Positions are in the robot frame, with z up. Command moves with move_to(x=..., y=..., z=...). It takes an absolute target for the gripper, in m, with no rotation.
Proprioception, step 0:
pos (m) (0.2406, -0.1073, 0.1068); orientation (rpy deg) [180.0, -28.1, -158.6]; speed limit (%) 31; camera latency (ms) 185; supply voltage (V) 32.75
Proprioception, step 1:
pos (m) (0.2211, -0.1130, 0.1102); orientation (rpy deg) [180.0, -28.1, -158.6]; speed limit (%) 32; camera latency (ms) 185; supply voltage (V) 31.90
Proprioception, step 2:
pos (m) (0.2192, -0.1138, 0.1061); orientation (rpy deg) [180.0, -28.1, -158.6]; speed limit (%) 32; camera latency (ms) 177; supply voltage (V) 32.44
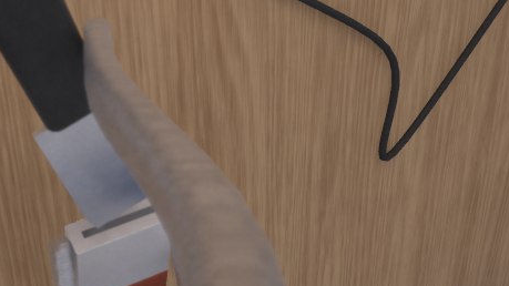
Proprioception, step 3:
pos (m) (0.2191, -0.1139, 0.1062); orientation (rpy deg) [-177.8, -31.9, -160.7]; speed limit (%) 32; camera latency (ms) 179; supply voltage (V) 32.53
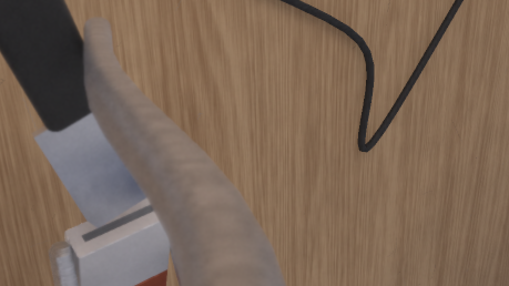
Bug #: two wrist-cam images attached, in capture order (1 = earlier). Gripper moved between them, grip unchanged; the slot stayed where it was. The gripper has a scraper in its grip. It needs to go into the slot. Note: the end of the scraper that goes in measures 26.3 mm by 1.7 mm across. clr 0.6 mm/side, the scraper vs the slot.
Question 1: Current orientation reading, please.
[-177.8, -31.9, -160.7]
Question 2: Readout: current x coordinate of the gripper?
0.2191
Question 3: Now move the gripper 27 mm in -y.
move_to(x=0.2191, y=-0.1409, z=0.1062)
